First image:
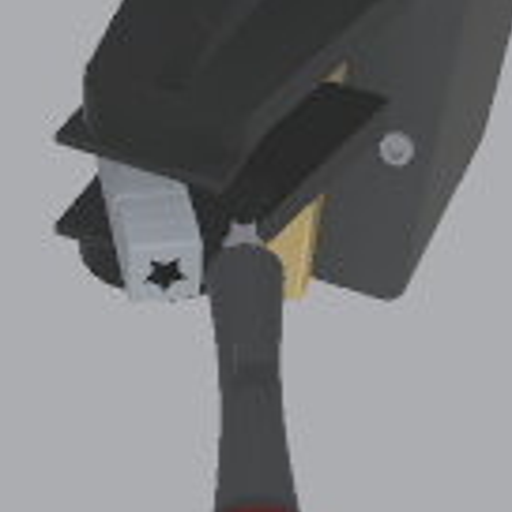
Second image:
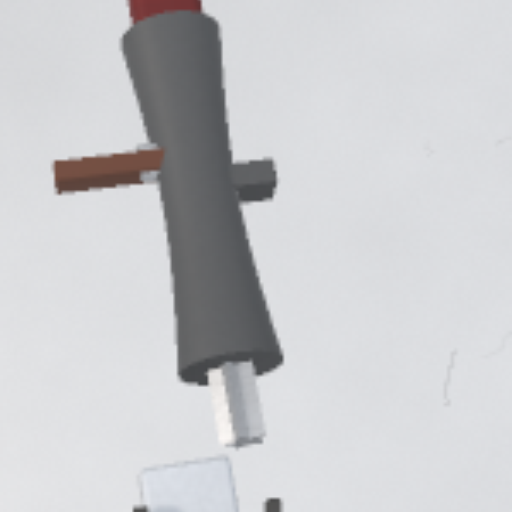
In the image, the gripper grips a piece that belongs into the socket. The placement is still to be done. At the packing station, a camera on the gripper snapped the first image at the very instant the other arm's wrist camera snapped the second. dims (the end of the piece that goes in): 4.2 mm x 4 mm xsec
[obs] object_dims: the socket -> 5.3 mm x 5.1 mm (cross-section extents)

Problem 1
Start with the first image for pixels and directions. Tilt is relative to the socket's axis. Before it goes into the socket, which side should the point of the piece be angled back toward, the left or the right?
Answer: It should be angled back toward the left.
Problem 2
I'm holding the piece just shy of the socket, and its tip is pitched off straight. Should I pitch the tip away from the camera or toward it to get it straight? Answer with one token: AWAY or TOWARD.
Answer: TOWARD
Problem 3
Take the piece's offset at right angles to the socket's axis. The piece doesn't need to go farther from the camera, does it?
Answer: Yes, it does.
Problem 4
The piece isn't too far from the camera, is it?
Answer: No, it isn't.
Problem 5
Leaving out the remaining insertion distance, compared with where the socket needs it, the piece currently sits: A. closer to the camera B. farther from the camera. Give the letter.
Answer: A
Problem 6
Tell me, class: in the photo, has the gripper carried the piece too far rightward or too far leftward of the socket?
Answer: It has carried it too far rightward.
